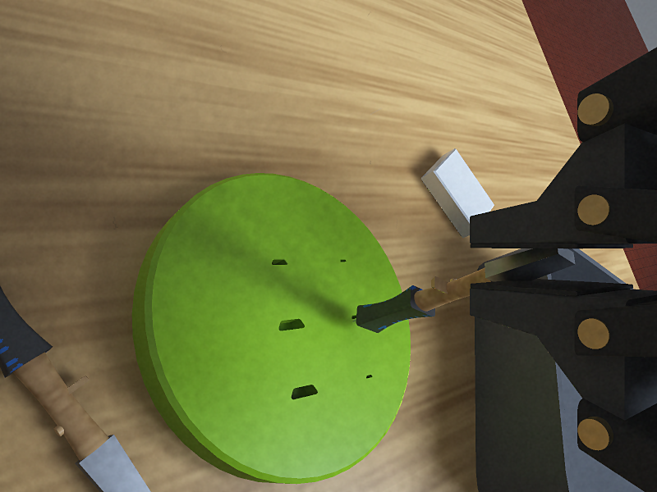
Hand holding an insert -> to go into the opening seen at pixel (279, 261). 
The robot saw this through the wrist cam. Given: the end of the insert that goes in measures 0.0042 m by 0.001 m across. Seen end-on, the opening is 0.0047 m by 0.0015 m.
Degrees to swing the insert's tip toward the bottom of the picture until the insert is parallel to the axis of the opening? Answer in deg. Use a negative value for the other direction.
0

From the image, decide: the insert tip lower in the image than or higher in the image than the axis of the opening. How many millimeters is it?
Lower, 24 mm

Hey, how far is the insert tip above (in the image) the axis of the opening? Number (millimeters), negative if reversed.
-24

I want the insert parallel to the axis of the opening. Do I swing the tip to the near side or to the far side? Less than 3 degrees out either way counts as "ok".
ok

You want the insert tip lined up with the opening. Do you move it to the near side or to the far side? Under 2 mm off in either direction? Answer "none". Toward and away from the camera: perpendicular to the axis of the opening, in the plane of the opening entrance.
Near side

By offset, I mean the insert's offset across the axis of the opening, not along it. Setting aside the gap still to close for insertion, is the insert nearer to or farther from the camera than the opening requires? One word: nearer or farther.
farther

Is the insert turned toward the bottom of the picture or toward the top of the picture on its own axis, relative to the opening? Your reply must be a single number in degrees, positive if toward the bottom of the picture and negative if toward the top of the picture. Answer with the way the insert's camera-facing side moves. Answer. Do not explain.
-22

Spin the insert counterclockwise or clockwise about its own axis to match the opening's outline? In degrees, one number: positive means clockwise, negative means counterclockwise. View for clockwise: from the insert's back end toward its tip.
-22

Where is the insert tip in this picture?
[357, 322]

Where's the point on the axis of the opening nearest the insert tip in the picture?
[282, 260]

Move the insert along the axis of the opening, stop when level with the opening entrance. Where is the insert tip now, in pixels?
[353, 324]
